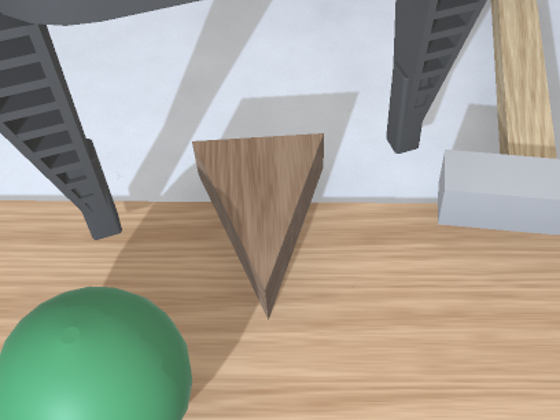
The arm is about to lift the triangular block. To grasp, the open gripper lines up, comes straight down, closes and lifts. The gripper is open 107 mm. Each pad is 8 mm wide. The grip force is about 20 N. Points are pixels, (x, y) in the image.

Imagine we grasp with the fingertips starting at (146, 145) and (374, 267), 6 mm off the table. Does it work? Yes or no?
Yes
